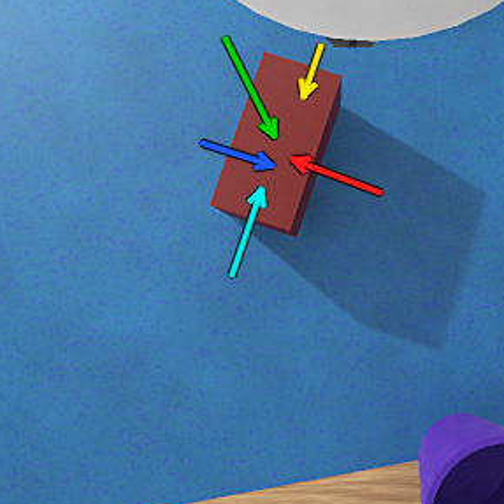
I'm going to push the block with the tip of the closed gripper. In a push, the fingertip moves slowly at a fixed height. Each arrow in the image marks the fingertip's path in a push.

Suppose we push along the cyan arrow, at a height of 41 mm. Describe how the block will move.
It slides along with almost no turn.
